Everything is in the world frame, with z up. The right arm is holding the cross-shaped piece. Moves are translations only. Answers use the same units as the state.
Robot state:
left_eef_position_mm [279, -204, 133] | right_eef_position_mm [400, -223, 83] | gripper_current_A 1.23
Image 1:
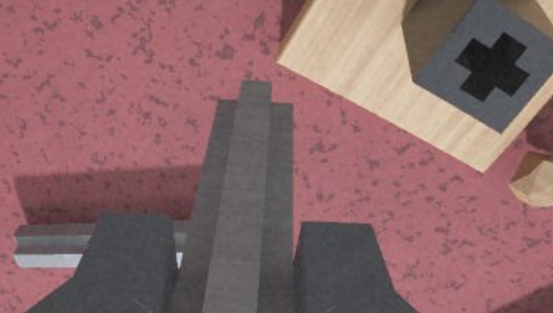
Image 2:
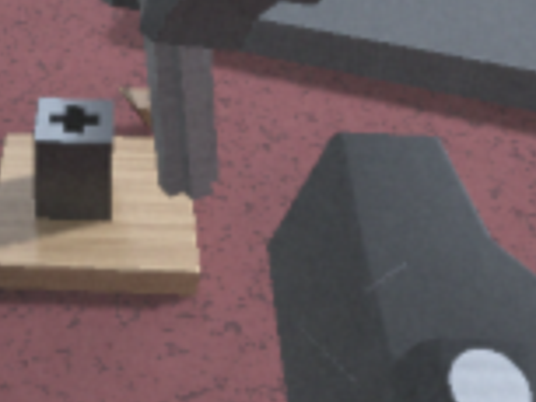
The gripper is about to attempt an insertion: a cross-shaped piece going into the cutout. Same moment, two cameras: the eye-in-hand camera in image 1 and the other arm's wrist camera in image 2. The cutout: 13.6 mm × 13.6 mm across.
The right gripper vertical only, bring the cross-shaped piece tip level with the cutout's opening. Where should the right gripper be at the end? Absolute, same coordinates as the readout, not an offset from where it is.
[400, -223, 78]
